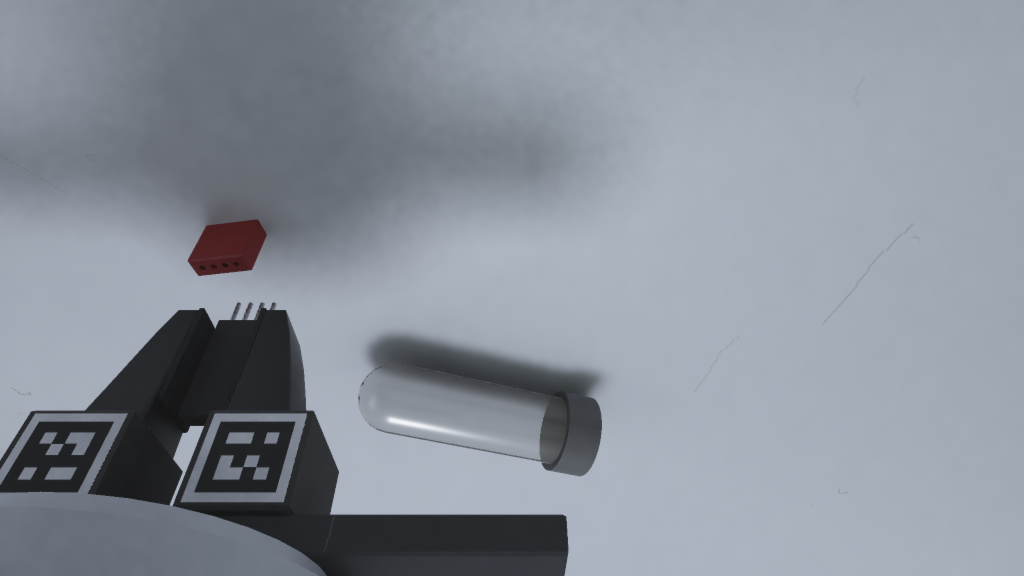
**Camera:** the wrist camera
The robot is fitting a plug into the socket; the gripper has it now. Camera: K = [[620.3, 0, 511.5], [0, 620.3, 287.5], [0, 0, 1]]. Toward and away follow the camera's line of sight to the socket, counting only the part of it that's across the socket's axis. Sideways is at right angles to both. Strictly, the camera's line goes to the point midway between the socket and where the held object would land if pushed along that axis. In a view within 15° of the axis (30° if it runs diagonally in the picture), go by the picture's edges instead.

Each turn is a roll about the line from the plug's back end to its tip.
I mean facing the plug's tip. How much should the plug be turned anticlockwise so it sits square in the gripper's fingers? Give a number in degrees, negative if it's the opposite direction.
0
